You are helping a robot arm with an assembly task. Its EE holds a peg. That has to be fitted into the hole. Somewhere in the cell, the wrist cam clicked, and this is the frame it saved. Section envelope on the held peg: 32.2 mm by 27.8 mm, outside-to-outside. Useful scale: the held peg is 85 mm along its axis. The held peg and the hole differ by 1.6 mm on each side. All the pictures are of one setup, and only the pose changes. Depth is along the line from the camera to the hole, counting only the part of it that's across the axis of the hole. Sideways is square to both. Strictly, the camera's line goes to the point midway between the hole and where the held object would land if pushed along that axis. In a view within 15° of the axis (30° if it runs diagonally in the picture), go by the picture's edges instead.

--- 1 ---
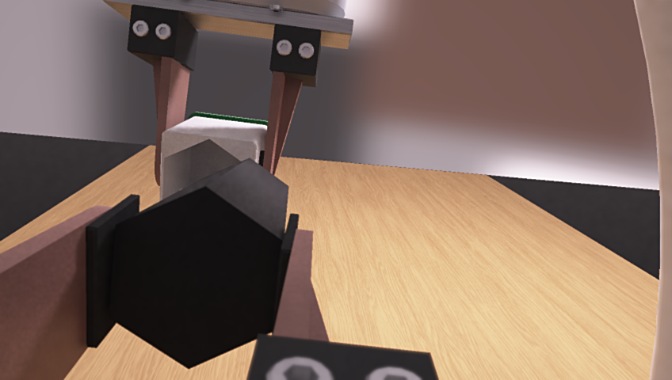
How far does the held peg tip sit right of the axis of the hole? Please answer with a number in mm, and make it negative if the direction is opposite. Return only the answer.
16.2

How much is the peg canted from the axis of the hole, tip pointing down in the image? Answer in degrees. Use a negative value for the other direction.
9

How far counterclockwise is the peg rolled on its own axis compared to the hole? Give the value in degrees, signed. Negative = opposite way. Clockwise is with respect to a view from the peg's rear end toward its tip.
0

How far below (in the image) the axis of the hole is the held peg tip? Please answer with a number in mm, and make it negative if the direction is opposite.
2.4
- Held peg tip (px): (244, 205)
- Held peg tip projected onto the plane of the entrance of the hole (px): (251, 193)
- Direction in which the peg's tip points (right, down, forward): [-0.08, -0.12, 0.99]
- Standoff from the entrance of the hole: 14.0 mm

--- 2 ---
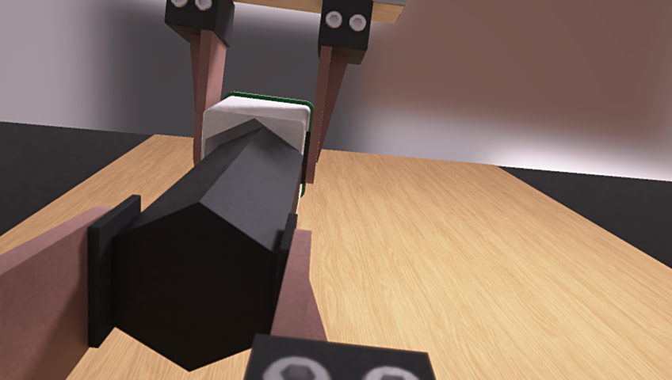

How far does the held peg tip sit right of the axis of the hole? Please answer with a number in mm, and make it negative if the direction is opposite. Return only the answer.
3.1

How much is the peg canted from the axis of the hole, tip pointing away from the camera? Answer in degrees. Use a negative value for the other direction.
2

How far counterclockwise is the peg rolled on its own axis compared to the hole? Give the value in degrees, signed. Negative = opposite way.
0
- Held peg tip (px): (259, 174)
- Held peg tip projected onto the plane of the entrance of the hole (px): (260, 172)
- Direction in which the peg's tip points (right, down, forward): [-0.02, -0.27, 0.96]
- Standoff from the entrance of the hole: 2.0 mm

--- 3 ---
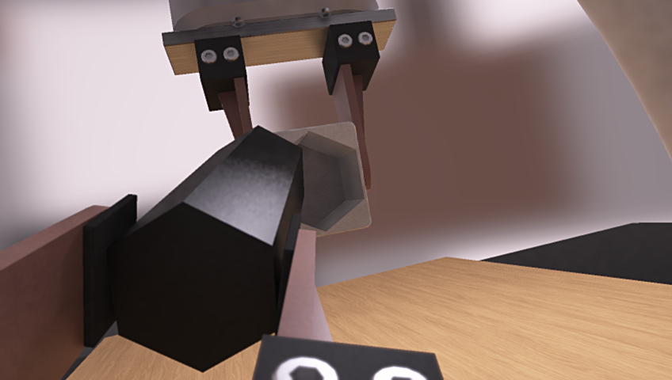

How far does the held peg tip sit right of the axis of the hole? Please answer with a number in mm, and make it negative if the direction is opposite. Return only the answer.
-19.4

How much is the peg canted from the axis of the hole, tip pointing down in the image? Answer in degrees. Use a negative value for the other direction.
-18

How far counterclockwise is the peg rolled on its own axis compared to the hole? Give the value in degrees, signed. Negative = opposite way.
-7

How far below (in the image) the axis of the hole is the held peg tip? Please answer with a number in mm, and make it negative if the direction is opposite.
-2.3
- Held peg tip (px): (261, 173)
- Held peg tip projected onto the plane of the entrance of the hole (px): (261, 174)
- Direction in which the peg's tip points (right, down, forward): [-0.01, -0.27, 0.96]

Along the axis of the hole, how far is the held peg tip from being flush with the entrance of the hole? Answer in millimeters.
Unclear when looking along the axis: roughly 0 to 15 mm. A look from the side would help.

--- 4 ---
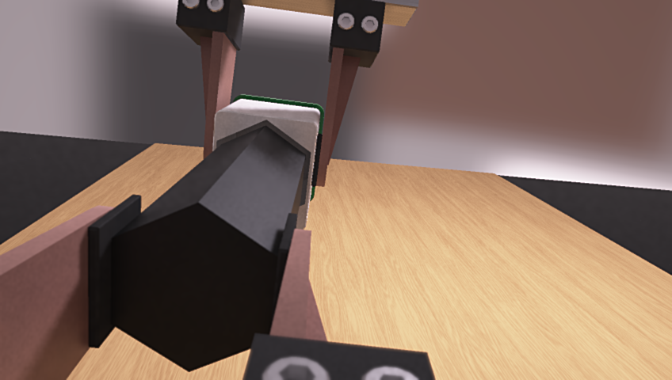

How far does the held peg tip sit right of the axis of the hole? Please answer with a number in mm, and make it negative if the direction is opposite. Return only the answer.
0.0

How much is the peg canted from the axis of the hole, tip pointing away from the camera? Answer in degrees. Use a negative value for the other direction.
0

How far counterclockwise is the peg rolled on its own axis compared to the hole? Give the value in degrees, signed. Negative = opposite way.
0

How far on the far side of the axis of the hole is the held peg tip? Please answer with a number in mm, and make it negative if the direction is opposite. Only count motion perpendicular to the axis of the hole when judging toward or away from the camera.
0.0
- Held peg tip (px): (261, 173)
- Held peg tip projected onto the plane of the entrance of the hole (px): (261, 173)
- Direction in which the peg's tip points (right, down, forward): [-0.01, -0.27, 0.96]
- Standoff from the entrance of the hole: 0.2 mm

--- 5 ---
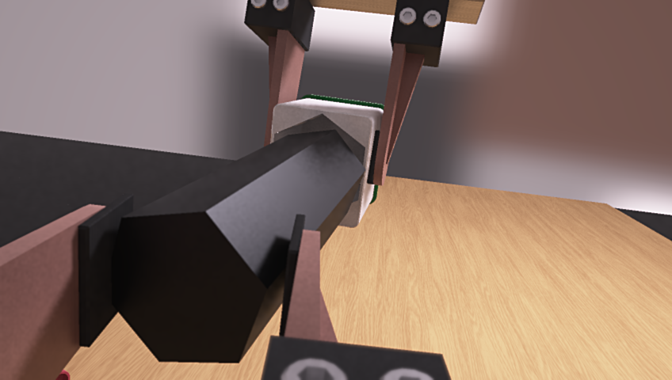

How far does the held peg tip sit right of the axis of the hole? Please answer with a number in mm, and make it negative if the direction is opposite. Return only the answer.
1.4

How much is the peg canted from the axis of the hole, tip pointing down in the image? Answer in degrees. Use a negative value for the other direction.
-3

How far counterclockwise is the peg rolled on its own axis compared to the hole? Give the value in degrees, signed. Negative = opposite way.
-15

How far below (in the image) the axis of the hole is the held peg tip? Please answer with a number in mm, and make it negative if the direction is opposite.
1.7
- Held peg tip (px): (318, 173)
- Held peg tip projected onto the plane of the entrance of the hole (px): (320, 172)
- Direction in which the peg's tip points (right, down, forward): [0.24, -0.27, 0.93]
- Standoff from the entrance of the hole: 3.3 mm

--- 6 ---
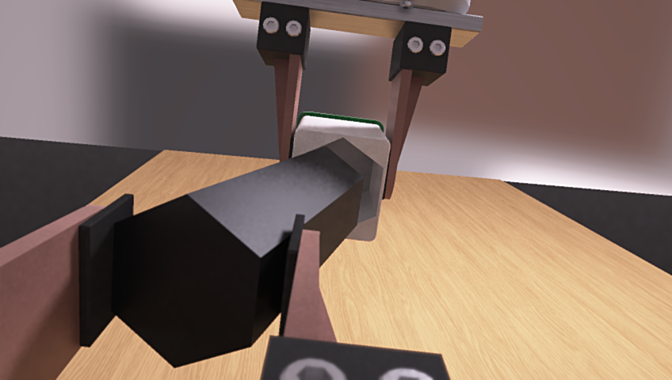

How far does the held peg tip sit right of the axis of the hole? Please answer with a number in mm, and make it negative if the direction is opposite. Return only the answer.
-5.6

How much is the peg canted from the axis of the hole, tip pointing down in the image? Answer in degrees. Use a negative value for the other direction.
4

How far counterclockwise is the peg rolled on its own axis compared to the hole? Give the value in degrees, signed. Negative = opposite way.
0

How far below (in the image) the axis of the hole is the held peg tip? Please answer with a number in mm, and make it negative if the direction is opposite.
-0.8
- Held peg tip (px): (319, 193)
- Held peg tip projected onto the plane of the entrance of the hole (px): (320, 184)
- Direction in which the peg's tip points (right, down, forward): [0.25, -0.18, 0.95]

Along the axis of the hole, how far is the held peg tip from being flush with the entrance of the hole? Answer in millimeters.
Unclear when looking along the axis: roughly 3 to 22 mm. A look from the side would help.

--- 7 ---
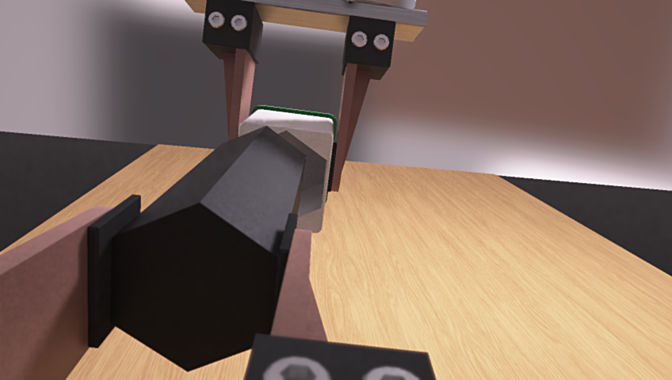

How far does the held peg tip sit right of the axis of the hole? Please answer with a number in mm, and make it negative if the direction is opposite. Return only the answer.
-7.1

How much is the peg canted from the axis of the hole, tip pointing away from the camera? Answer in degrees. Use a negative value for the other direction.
0

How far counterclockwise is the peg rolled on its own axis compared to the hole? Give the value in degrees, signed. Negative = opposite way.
-1

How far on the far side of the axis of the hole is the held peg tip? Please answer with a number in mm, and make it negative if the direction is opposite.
-2.6
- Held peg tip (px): (261, 173)
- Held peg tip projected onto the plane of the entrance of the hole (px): (266, 164)
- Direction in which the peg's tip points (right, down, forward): [-0.01, -0.27, 0.96]
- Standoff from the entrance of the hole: 12.9 mm

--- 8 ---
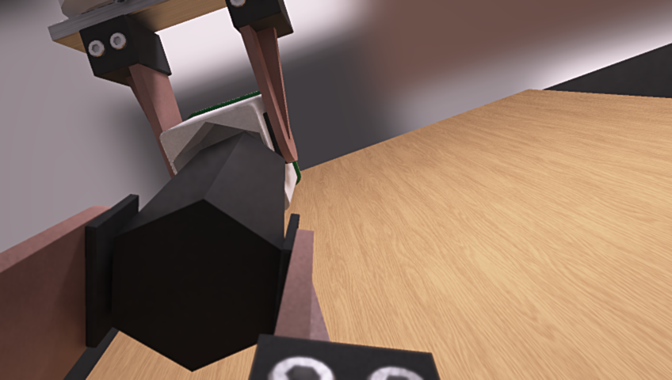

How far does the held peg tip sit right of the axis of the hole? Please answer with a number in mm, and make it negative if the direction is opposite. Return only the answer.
5.5

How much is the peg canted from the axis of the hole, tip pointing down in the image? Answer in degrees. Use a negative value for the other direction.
1

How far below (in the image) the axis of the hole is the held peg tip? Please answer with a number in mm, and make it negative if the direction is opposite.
1.6
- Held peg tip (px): (241, 178)
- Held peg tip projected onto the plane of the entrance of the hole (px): (242, 176)
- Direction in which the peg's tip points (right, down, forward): [-0.10, -0.25, 0.96]
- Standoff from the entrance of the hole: 2.5 mm
